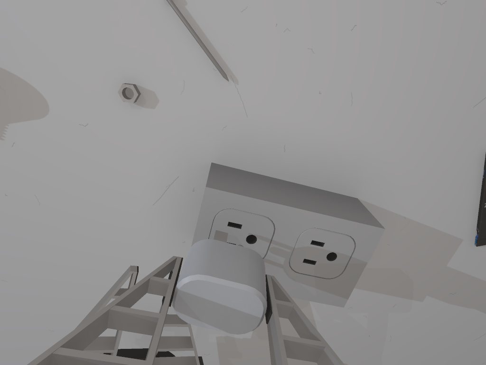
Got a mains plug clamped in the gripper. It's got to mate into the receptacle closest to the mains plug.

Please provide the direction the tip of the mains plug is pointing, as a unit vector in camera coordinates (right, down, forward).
[0.04, -0.37, 0.93]

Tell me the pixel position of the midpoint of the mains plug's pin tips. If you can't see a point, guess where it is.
(228, 245)

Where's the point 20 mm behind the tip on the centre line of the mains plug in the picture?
(224, 270)

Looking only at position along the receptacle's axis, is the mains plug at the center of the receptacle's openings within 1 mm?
No

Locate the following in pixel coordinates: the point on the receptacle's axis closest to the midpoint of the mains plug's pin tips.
(241, 246)

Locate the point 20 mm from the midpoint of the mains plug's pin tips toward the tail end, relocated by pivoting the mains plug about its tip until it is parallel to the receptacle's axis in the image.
(227, 271)

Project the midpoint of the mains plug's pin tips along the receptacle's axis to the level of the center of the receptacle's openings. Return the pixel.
(228, 235)

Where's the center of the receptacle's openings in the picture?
(241, 237)

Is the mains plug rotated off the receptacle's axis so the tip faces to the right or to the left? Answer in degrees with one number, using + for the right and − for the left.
4

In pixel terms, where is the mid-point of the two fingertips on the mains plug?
(223, 271)

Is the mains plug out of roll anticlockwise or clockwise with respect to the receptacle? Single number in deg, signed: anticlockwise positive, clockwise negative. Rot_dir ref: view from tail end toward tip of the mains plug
0

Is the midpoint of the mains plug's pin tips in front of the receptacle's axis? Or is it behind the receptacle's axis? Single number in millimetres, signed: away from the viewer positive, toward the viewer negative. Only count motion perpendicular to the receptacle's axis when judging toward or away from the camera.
-0.9

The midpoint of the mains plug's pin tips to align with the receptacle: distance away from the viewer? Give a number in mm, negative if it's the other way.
0.9

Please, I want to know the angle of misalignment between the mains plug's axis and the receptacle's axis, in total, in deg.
4
